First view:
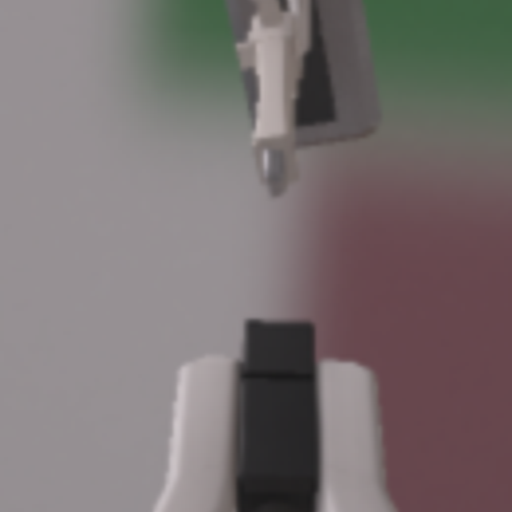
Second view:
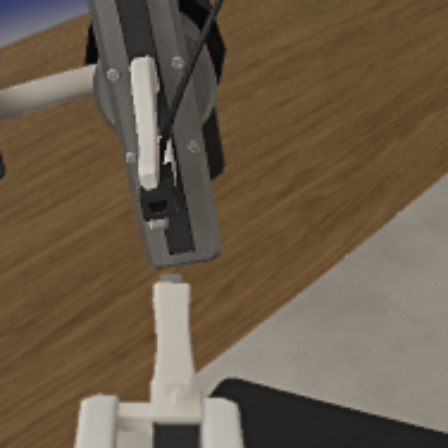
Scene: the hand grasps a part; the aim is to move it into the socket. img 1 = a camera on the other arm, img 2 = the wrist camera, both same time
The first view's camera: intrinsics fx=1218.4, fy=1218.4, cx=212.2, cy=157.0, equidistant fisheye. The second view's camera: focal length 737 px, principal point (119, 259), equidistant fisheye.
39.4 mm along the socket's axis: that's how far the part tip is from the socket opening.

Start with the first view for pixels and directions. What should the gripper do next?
Turn the part 13 degrees anticlockwise, as seen from its tail end. Shift the part 3 mm toward the viewer. Then slide it straight in.

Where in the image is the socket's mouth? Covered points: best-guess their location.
(277, 355)

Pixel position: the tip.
(275, 188)

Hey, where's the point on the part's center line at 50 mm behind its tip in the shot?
(276, 39)

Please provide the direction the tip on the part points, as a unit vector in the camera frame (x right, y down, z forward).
[-0.05, 0.48, -0.87]

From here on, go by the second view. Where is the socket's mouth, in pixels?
(158, 207)

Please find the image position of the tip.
(171, 277)

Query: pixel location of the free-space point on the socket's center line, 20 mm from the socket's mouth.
(158, 240)

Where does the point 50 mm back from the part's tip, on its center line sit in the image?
(176, 427)

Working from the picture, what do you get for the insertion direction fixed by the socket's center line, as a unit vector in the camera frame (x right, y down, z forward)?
[0.05, -0.47, 0.88]

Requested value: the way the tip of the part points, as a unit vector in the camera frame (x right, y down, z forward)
[0.04, -0.47, 0.88]

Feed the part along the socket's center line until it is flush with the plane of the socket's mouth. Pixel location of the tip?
(169, 204)

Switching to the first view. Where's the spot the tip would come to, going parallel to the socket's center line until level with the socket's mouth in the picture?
(274, 376)

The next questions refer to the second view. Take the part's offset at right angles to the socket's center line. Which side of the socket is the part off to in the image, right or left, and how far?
Right, 3 mm
